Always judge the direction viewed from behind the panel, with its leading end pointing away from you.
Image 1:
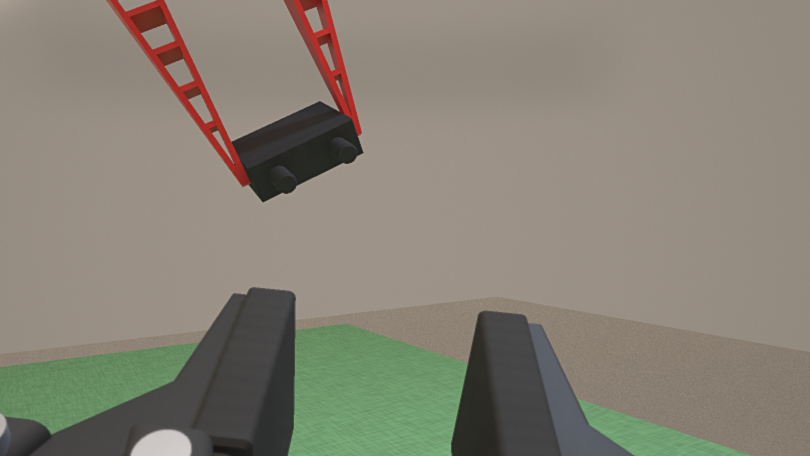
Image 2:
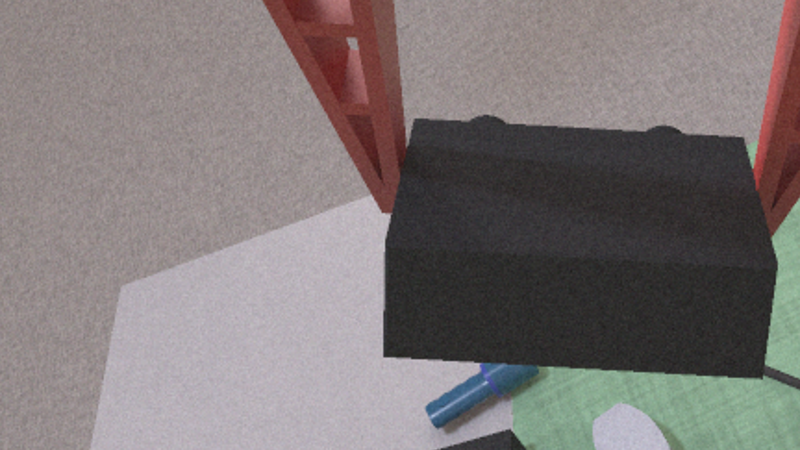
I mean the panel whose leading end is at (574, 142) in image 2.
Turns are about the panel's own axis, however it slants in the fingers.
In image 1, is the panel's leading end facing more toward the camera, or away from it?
Toward
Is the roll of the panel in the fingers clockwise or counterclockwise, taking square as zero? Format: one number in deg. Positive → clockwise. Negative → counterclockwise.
1
